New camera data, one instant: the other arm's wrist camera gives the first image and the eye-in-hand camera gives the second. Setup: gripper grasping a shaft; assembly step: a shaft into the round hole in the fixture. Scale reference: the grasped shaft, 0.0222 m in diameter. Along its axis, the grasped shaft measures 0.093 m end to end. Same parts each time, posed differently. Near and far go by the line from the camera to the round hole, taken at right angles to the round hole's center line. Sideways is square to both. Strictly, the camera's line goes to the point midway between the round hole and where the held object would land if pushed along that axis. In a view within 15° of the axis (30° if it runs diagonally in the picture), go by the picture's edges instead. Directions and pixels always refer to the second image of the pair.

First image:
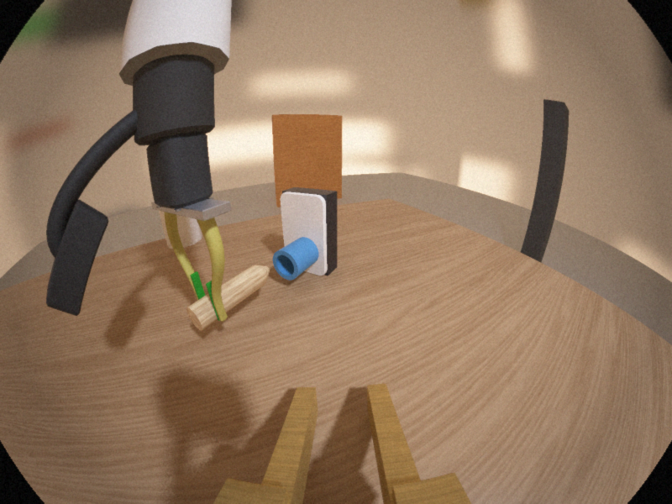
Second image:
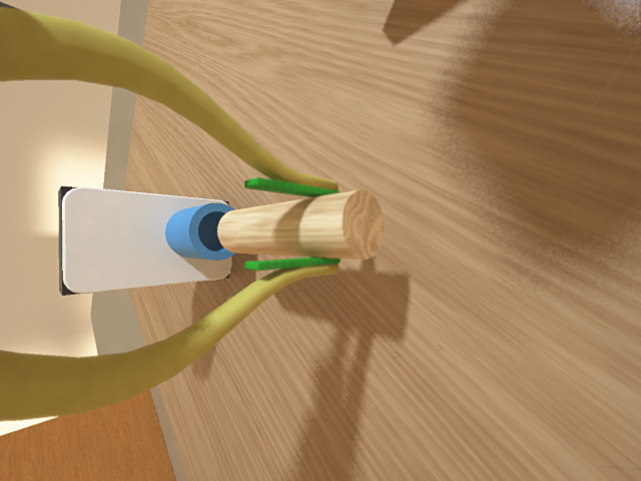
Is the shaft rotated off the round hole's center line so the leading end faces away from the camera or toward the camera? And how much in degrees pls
0°
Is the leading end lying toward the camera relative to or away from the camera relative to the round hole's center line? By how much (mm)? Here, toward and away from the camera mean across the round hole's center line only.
8 mm toward

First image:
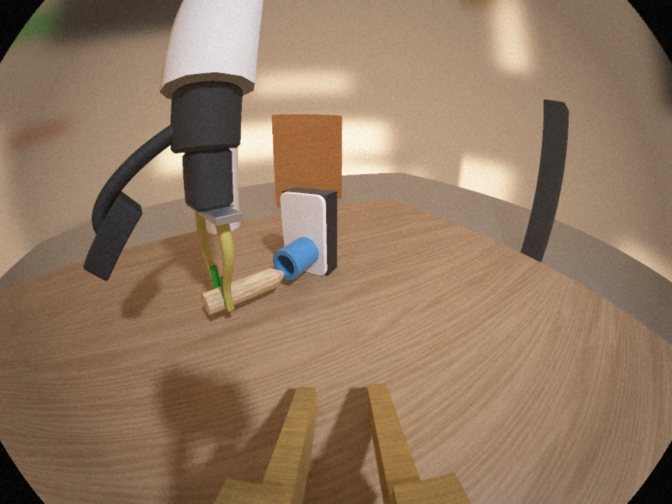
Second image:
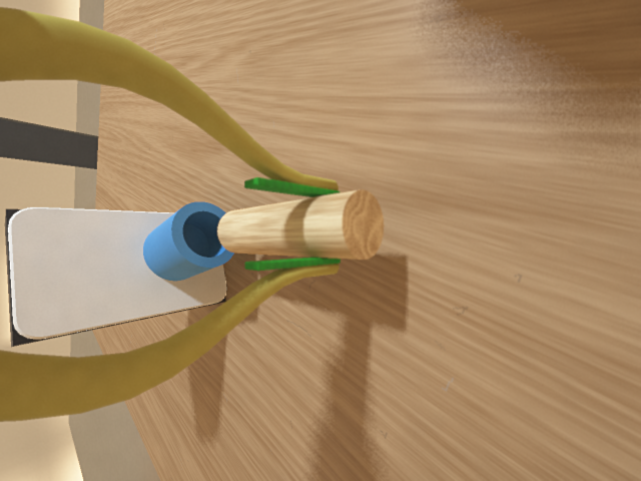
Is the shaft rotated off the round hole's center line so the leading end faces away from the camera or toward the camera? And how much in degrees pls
10° away
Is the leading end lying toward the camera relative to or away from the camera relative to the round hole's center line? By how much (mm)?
7 mm away

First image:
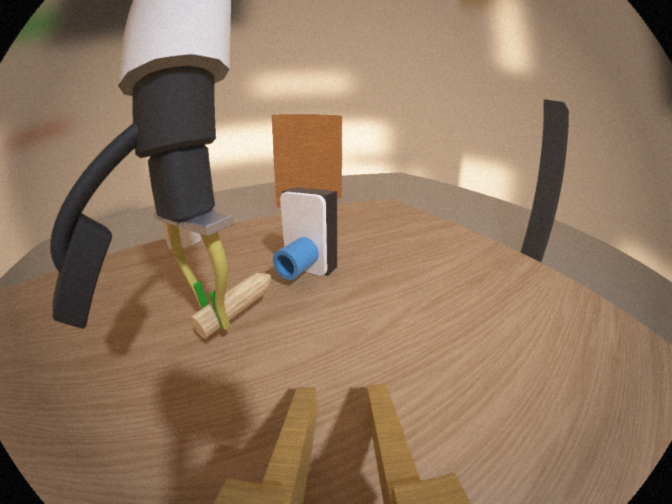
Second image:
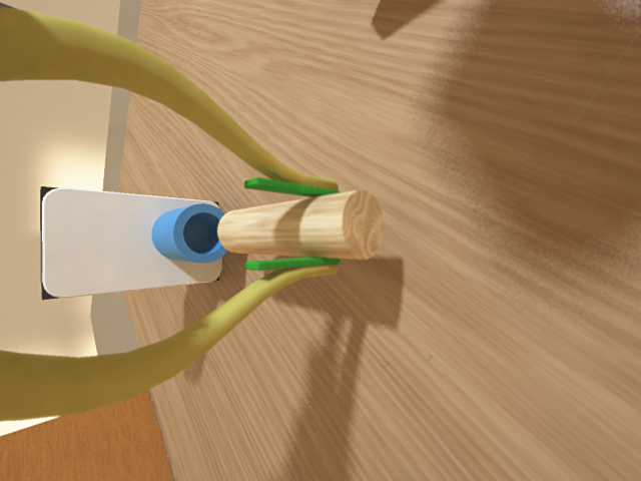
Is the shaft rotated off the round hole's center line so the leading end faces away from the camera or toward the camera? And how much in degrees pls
0°
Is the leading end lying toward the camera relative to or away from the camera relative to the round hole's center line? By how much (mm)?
0 mm

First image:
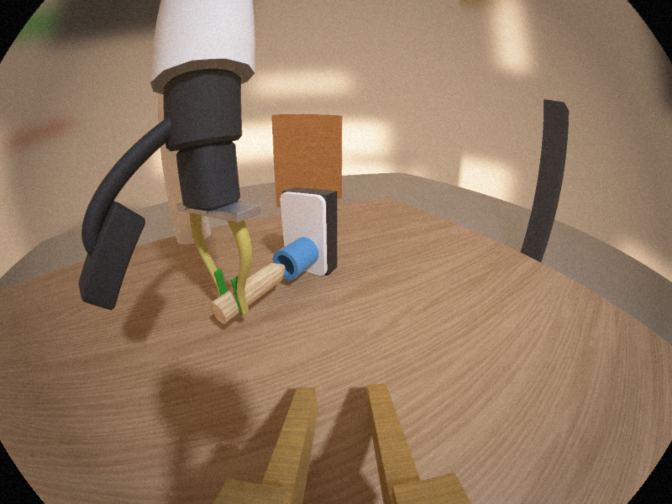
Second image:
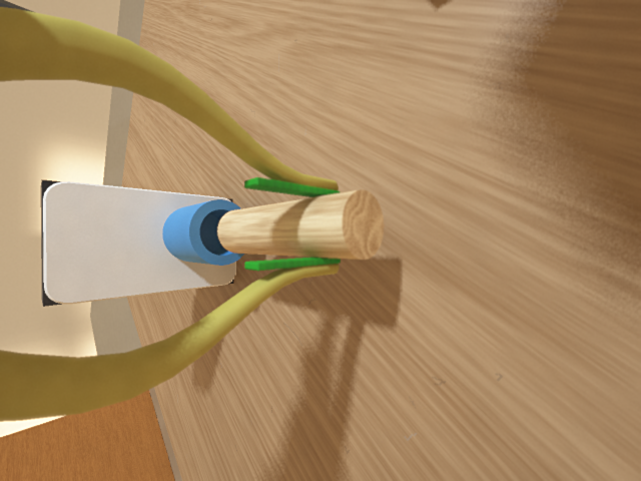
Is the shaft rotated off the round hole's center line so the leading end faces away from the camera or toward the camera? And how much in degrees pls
0°
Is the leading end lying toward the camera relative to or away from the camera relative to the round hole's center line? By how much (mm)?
0 mm
